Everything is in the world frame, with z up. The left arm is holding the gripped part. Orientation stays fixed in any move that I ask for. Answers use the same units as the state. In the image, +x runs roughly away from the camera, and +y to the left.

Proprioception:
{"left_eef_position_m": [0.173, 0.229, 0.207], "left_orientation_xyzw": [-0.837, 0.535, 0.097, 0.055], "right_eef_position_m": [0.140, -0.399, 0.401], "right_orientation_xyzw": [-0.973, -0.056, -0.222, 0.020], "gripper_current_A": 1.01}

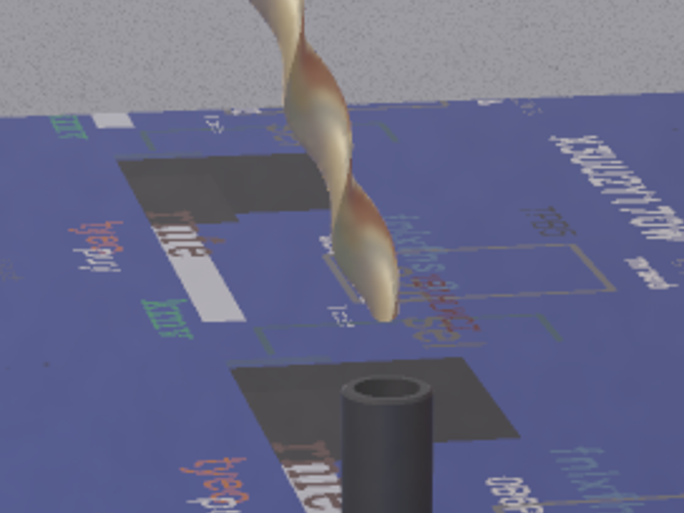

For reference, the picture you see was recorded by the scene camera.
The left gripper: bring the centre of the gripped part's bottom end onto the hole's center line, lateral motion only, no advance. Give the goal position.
[0.172, 0.229, 0.207]

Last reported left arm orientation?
[-0.837, 0.535, 0.097, 0.055]
